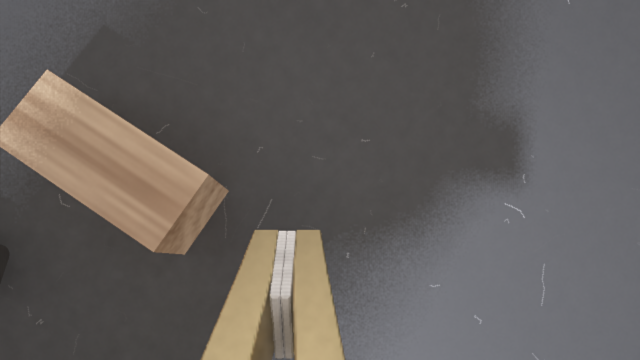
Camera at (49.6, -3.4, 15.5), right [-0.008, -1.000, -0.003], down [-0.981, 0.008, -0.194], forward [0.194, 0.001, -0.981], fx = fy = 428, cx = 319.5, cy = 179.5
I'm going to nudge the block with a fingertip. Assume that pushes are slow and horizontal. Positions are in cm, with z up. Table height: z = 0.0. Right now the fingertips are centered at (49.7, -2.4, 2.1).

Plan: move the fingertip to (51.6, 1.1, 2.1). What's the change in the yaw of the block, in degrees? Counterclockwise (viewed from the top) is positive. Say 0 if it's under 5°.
0

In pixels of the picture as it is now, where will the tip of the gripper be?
(179, 200)

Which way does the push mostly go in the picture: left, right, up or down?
left

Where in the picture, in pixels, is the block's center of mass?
(120, 167)

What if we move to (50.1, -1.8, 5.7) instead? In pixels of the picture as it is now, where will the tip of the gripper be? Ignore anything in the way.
(251, 244)

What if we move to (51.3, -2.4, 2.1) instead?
(289, 210)

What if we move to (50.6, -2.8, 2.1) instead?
(303, 233)
